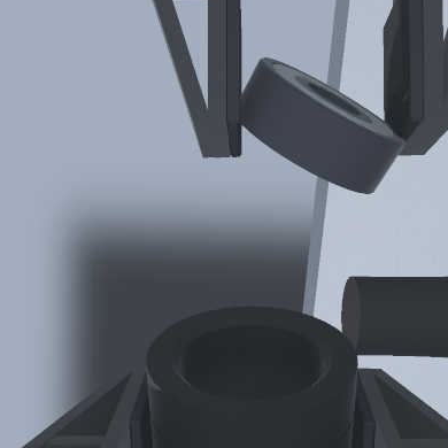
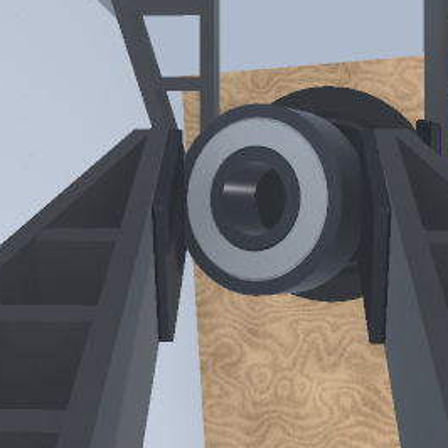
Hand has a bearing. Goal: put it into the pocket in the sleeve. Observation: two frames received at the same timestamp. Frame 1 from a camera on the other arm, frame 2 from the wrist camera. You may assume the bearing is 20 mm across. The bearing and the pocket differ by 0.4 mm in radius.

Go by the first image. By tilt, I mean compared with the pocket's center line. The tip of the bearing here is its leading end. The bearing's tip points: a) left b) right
a
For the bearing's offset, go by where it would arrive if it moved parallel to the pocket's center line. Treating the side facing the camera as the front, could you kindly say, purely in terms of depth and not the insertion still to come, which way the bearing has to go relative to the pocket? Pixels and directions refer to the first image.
Toward the front
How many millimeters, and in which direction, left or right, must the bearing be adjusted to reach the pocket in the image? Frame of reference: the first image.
6.6 mm, left
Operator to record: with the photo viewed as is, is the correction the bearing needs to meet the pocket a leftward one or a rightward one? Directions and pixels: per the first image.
Leftward
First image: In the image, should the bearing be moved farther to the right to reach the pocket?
No
